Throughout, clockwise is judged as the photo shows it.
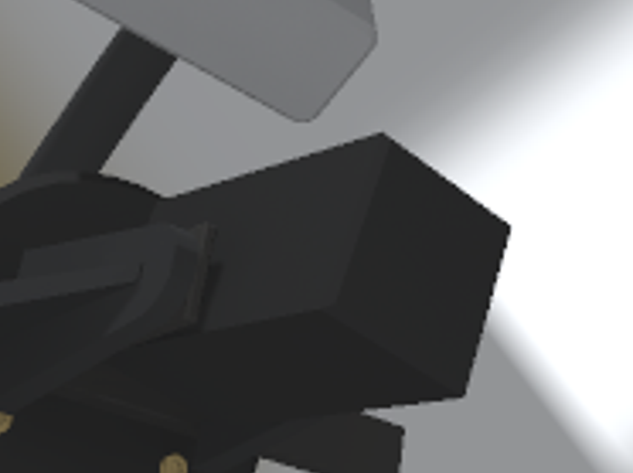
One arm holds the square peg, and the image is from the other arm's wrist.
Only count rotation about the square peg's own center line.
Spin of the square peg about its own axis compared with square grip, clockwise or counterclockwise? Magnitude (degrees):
Clockwise, 8.7°

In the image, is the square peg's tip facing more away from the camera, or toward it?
Toward

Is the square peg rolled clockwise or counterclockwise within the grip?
Clockwise
